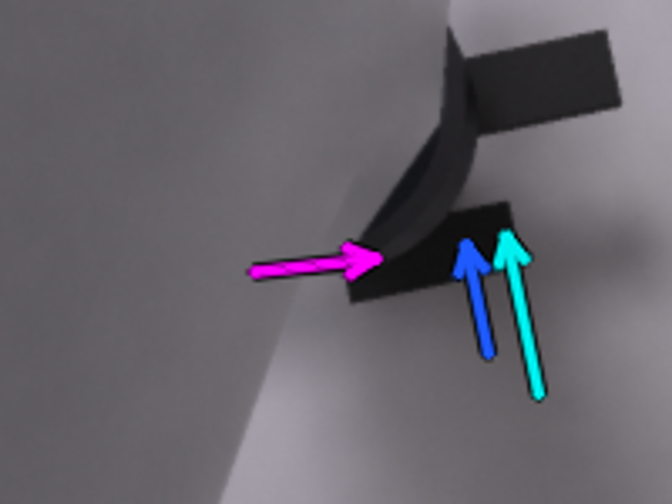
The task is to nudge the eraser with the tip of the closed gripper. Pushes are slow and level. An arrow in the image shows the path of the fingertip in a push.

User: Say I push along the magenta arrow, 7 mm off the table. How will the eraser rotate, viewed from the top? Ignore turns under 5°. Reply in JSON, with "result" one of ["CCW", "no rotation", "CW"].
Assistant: {"result": "no rotation"}

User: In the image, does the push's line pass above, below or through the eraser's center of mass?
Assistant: Through it

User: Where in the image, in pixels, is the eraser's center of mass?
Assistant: (431, 252)

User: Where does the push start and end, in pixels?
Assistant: From (254, 272) to (375, 258)
